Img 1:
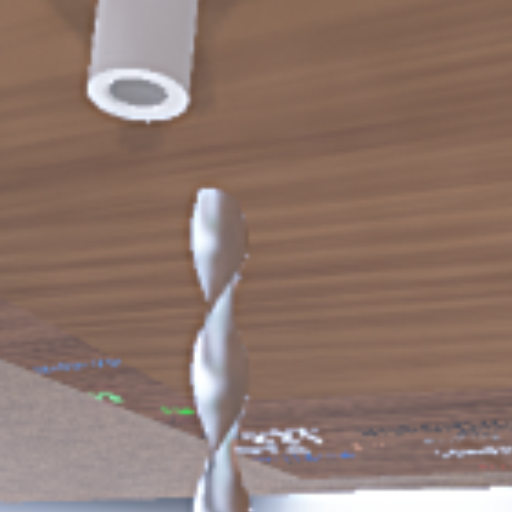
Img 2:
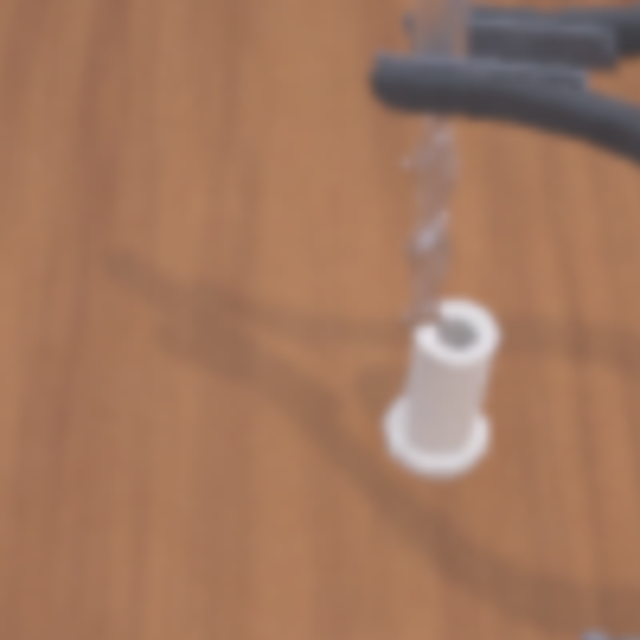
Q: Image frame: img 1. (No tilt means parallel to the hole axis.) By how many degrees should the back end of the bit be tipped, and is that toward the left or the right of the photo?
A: 5°, toward the left.
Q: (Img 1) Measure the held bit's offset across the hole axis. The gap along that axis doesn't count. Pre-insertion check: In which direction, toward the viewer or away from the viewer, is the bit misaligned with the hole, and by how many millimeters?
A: Away from the viewer, 1.7 mm
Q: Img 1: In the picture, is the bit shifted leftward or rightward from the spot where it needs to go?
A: It's shifted rightward.
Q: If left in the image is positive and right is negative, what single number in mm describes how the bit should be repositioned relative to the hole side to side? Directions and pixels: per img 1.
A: +10.7 mm
